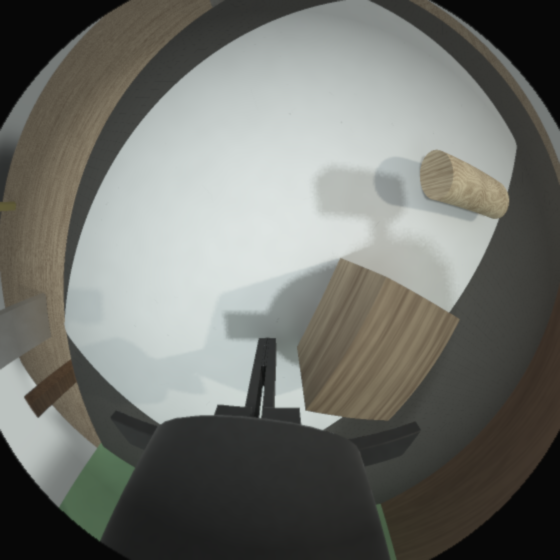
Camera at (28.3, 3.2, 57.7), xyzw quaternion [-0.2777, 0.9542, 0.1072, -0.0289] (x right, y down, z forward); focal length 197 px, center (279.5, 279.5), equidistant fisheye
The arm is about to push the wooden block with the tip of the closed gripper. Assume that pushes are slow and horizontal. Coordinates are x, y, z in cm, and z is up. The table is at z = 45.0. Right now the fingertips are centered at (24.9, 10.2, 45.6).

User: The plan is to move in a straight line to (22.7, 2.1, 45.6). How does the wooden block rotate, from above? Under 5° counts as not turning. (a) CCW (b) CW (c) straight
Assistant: b

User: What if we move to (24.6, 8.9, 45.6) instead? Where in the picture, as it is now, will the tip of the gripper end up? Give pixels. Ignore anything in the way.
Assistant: (281, 336)
